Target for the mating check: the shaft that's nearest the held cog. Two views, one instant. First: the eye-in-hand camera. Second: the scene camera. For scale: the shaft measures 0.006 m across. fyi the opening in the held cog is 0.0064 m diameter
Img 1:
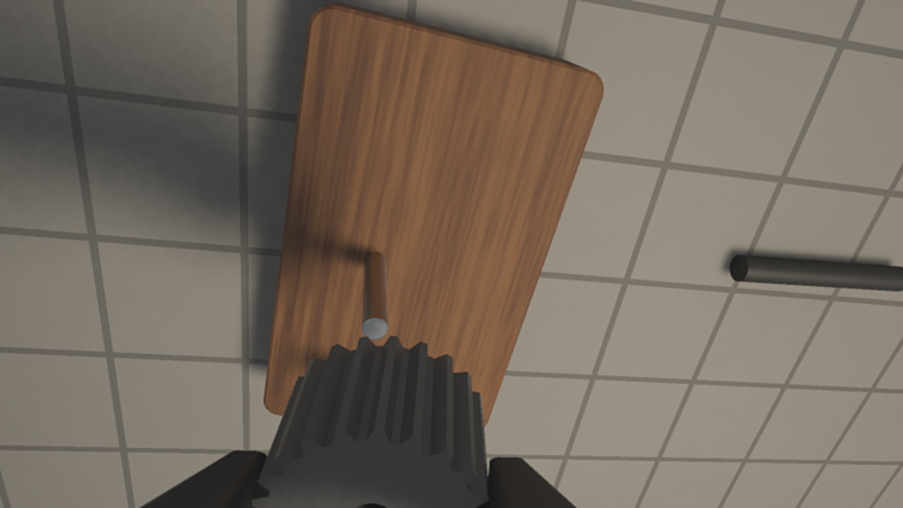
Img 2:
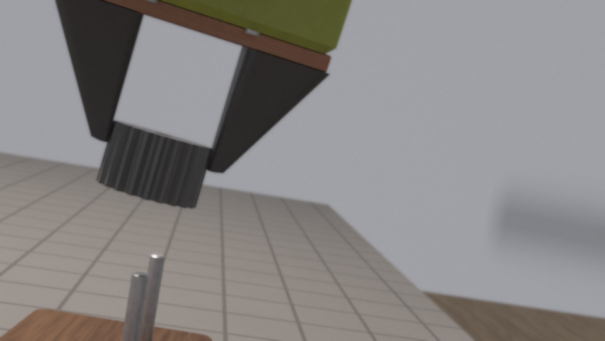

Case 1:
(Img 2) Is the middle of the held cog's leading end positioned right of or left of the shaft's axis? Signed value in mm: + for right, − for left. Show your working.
Leading end at (146, 194), shaft at (140, 273)
Gap along the axis ≈ 28.1 mm
Pushed straight on, it lands at (133, 273)
Its miss has a component of 6.8 px left
Scale that way ≈ 2.91 px/mm
Offset = 6.8 / 2.91 = 2.3 mm
=> -2.3
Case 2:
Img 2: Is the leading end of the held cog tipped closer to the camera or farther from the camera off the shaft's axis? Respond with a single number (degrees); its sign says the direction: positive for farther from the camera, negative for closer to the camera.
-1
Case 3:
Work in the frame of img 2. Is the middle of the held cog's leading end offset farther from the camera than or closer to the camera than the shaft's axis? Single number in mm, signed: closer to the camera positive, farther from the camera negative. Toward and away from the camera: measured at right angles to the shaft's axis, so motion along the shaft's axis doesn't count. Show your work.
Img 2: leading end at (146, 194), shaft at (140, 273)
Img 1: leading end at (387, 413), shaft at (374, 330)
Let g be the gap along the axis, d the offset away from img 2's camera, and s the offset to the right in img 2
s ≈ -2.3 mm
In img 2 it looks 27.2 mm out along the axis: 0.98 g + 0.22 d = 27.2
In img 1 it looks 15.2 mm out along the axis: 0.57 g + 0.82 d - 0.02 s = 15.2
Solving: g = 28.0 mm, d = -1.0 mm
=> 1.0
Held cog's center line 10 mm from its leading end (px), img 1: (381, 457)
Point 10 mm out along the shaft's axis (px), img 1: (374, 357)
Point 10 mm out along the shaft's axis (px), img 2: (145, 245)
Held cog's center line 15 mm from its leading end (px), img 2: (158, 152)
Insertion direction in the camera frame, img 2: [-0.17, 0.98, 0.07]
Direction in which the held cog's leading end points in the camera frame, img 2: [-0.28, 0.96, 0.03]
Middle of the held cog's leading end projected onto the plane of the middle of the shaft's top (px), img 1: (385, 326)
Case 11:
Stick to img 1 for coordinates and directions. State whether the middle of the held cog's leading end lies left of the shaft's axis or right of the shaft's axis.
Right
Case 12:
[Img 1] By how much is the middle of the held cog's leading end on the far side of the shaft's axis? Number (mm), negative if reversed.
-1.0
